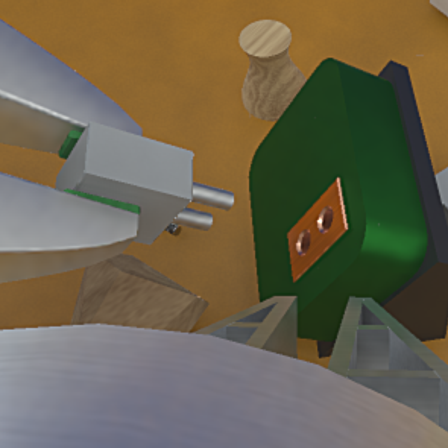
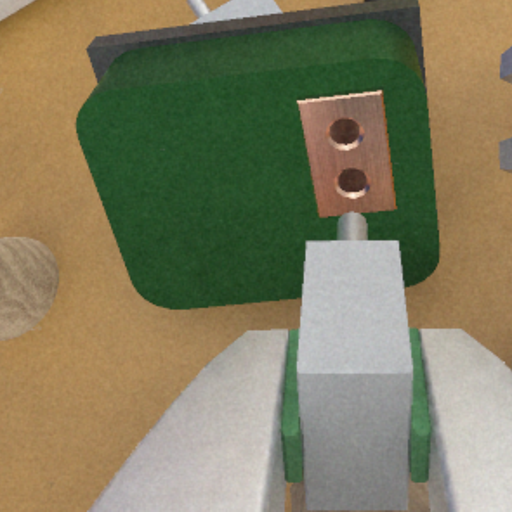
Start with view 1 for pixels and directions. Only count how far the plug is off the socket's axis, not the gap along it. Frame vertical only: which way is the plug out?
Toward the bottom

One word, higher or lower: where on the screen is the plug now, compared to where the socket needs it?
lower

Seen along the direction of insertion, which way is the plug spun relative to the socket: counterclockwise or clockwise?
It's spun clockwise.

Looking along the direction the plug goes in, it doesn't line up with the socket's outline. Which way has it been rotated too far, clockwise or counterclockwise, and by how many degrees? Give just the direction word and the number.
clockwise 6
